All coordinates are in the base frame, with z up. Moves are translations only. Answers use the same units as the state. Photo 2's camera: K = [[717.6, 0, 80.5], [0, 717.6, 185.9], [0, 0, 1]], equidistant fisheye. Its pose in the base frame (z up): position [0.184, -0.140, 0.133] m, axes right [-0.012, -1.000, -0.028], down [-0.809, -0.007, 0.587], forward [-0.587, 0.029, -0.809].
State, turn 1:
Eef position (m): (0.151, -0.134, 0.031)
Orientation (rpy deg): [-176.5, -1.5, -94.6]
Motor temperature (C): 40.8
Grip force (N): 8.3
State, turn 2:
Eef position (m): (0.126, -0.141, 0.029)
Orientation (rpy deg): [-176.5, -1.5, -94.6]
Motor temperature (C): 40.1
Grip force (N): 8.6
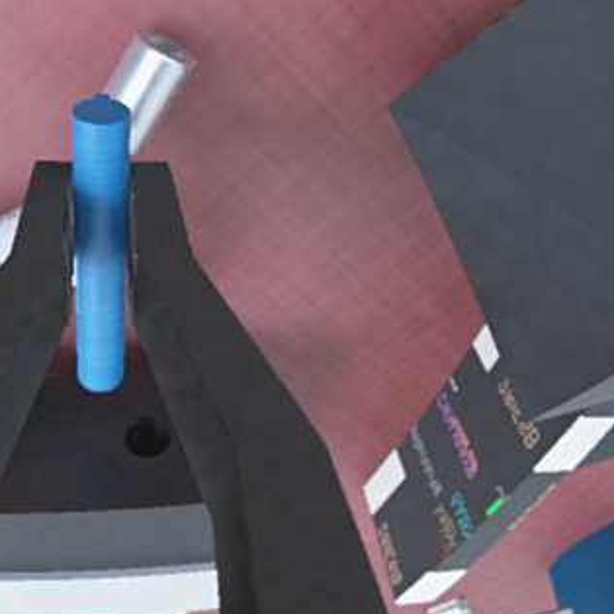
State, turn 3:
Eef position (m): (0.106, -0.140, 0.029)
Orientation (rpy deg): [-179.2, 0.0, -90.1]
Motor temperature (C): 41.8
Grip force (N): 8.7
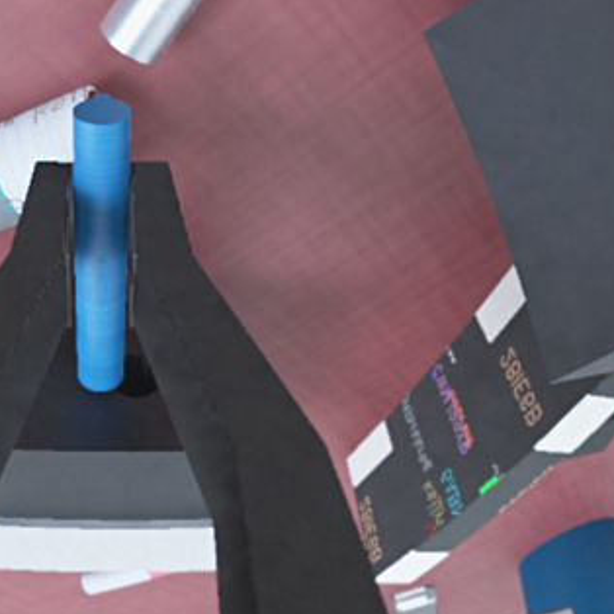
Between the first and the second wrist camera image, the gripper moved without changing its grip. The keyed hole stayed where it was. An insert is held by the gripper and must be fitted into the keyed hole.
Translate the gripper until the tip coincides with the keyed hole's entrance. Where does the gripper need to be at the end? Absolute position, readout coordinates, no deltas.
(0.105, -0.148, 0.029)
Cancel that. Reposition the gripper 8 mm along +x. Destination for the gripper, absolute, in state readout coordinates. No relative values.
(0.114, -0.140, 0.029)
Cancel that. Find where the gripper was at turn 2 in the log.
(0.126, -0.141, 0.029)
